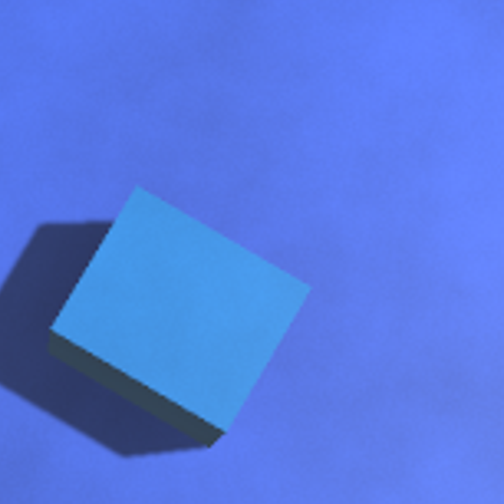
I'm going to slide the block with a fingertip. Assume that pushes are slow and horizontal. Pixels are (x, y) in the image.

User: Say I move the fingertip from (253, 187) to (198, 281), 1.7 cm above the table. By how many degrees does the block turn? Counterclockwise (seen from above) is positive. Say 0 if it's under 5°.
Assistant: 0

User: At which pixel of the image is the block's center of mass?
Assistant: (174, 321)
